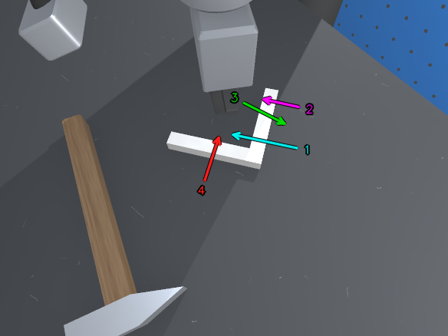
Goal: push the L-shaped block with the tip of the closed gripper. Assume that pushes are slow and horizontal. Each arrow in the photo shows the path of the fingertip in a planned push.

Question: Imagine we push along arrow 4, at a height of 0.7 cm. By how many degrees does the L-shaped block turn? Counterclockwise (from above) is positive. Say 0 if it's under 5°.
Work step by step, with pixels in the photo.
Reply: The push goes from (204, 180) to (218, 137).
In the photo, it goes mostly up.
The center of mass is at (238, 136).
The push's line passes left of the center of mass.
Pushing up, left of the center of mass, turns it clockwise.
Answer: -14
